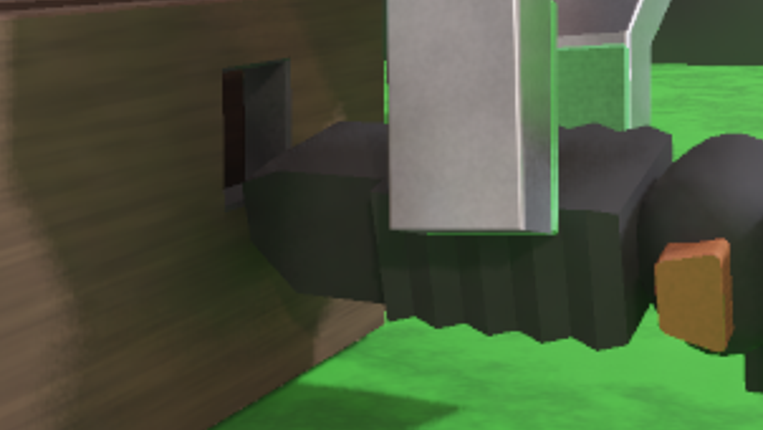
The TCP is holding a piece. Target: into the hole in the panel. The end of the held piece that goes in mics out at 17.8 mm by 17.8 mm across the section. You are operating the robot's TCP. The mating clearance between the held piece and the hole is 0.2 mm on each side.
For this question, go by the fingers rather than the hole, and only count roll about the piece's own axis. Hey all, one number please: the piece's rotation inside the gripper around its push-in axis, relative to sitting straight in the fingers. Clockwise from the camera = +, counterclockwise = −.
-28°
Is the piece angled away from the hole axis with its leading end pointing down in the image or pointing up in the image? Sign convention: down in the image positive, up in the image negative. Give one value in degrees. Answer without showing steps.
0
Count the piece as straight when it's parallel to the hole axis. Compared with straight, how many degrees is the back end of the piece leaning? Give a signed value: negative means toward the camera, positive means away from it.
-2°
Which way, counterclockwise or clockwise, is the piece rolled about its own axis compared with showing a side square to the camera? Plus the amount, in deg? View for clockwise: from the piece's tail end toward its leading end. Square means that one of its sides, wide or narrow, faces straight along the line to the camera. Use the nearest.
27 degrees counterclockwise
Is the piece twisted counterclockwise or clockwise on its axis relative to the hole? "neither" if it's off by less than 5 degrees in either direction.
Counterclockwise
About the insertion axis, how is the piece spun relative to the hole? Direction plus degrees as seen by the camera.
CCW 15°
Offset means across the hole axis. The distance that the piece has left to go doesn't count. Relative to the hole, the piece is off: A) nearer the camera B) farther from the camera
B
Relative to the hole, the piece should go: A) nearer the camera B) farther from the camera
A
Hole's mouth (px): (258, 132)
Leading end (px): (261, 199)
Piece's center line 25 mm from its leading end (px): (425, 214)
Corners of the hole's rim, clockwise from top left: (224, 72), (288, 62), (290, 186), (226, 207)
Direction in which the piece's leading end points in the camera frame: [-0.86, -0.03, 0.50]
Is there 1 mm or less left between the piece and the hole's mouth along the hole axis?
Yes
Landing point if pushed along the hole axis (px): (260, 199)
